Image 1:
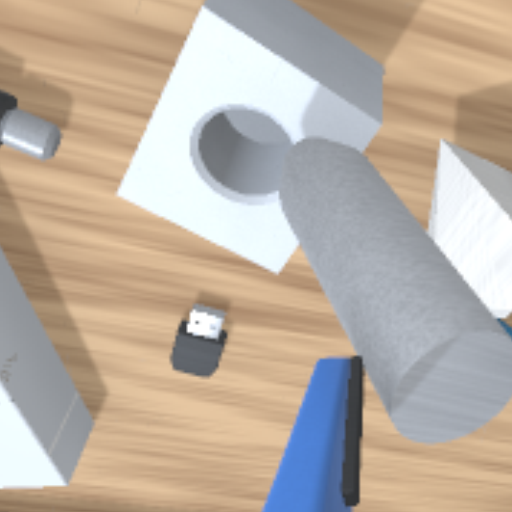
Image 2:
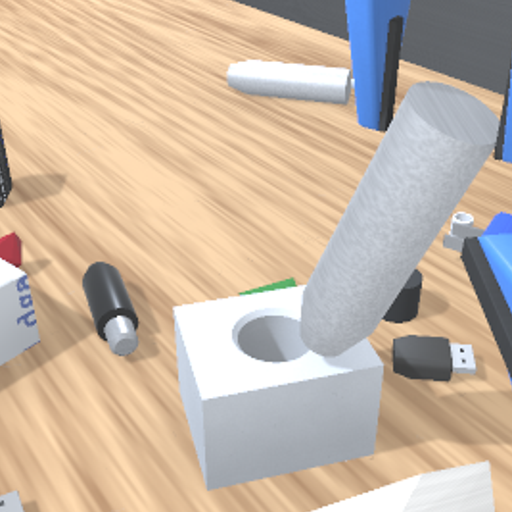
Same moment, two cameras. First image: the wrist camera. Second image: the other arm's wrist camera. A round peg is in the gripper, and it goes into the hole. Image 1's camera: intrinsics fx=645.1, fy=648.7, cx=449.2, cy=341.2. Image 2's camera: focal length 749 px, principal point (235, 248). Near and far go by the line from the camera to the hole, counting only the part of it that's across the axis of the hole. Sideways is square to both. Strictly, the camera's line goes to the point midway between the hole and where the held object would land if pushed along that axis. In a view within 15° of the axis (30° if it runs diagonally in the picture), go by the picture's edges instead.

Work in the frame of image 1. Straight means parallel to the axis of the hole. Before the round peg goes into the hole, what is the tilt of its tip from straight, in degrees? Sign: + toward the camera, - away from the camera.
-10°

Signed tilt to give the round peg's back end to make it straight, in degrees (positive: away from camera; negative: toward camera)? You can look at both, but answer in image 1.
+10°
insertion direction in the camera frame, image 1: [-0.07, -0.69, 0.72]
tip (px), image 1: (313, 166)
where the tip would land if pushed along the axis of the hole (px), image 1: (315, 153)

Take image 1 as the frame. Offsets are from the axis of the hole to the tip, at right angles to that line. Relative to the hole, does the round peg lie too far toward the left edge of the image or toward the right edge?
It lies too far toward the right edge.

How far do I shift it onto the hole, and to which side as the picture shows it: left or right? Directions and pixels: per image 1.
16.4 mm to the left
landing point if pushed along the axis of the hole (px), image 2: (322, 354)
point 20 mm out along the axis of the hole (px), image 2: (275, 283)
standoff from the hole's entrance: 7.0 mm
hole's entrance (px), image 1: (246, 157)

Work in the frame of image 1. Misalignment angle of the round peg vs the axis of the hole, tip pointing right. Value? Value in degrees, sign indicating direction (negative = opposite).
-19

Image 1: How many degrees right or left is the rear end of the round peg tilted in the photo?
19° right.

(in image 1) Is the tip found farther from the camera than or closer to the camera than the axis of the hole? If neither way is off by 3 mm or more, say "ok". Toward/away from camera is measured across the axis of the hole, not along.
closer
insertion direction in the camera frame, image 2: [0.02, 0.85, 0.53]
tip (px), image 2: (322, 336)
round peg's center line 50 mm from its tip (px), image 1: (381, 270)
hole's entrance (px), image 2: (275, 333)
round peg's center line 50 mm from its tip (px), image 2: (389, 223)
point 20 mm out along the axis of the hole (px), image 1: (233, 197)

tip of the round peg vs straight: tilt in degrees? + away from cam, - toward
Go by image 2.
+11°

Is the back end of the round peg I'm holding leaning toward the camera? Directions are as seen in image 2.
Yes.
